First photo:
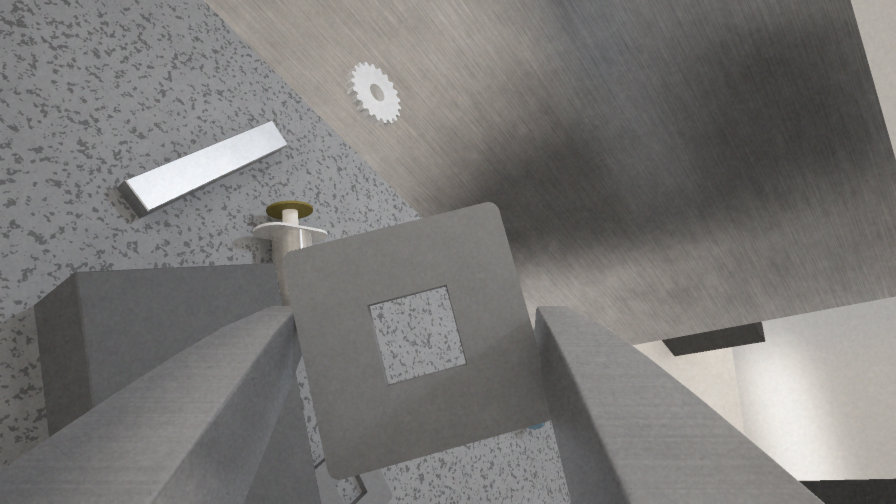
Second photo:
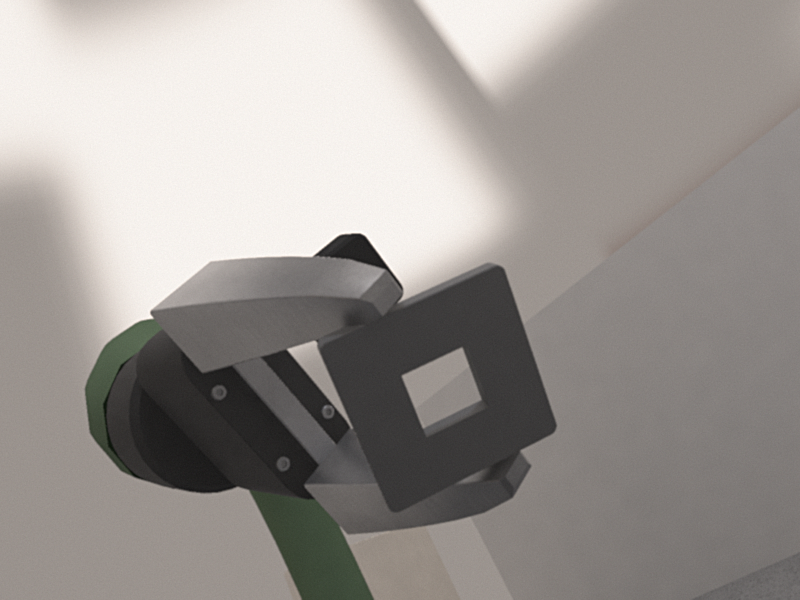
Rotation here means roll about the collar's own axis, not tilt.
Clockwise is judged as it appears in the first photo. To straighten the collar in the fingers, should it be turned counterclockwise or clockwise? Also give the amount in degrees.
14.7° clockwise

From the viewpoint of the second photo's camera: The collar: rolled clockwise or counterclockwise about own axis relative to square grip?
Clockwise

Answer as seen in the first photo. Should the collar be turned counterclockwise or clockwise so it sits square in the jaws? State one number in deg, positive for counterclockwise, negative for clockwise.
-14.7
